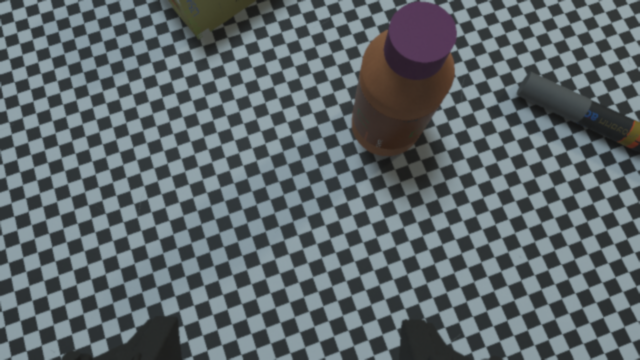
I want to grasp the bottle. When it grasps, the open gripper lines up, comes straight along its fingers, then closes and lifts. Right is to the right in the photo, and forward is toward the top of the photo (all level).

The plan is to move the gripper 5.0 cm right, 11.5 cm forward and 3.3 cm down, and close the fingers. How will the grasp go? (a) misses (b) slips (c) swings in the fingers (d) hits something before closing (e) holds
e
